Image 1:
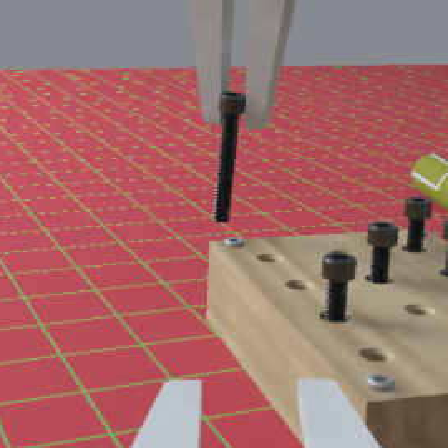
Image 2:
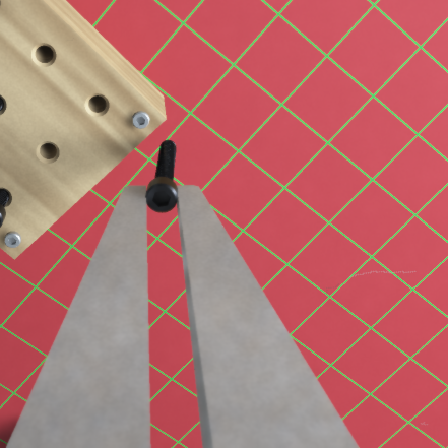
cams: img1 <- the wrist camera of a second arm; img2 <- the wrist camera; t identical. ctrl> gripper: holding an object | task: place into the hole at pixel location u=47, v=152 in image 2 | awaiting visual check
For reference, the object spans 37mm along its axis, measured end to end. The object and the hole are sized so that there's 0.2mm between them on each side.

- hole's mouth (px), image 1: (343, 253)
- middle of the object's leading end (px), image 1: (220, 220)
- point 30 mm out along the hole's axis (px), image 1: (352, 147)
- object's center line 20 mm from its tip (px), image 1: (227, 154)
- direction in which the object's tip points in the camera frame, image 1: [-0.10, 0.93, 0.34]
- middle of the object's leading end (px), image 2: (168, 147)
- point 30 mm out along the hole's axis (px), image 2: (30, 197)
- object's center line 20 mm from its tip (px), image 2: (164, 172)
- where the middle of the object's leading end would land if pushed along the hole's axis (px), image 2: (167, 142)
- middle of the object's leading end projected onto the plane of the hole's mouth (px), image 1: (220, 234)

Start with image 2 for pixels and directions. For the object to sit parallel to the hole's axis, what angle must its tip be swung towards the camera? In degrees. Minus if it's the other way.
2

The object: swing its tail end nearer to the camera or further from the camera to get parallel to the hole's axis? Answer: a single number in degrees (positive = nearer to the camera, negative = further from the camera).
-2

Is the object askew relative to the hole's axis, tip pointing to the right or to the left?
right

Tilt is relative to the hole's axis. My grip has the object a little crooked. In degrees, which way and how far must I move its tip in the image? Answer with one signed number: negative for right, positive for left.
5°

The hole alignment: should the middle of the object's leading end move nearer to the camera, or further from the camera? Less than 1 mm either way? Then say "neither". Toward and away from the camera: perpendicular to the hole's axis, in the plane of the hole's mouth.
further

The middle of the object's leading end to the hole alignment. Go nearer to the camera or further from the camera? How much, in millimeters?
9 mm further

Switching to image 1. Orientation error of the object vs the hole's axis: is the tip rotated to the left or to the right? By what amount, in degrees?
3° left

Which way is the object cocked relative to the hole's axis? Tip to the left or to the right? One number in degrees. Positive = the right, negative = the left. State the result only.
-3
